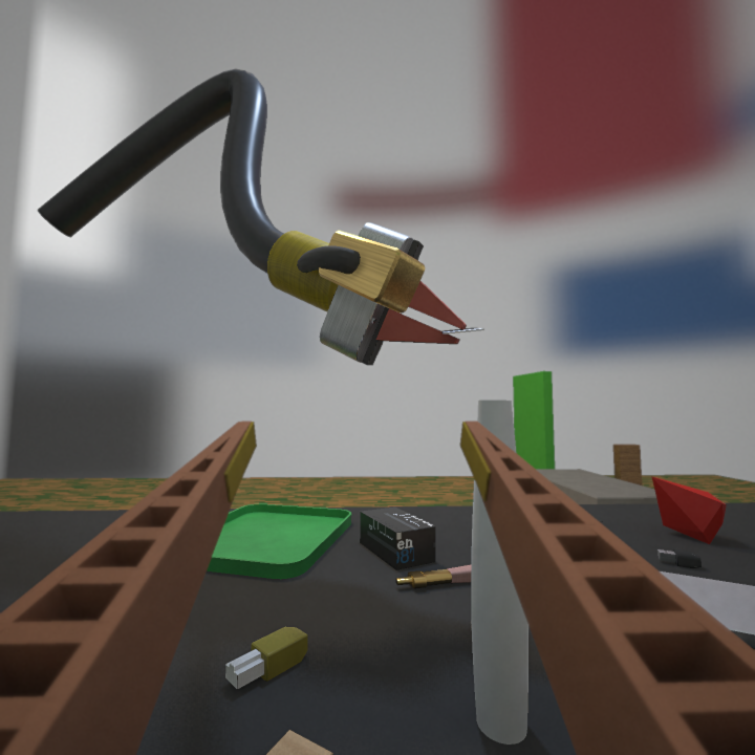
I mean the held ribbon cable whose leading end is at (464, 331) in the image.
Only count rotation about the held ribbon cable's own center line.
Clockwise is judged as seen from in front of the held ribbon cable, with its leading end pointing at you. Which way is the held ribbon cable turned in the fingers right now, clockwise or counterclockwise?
Counterclockwise
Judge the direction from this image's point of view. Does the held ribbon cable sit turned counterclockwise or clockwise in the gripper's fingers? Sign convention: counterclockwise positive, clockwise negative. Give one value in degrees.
29
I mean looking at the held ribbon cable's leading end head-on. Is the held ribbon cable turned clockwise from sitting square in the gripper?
No
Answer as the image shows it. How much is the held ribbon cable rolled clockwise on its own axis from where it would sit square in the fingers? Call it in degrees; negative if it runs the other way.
-29
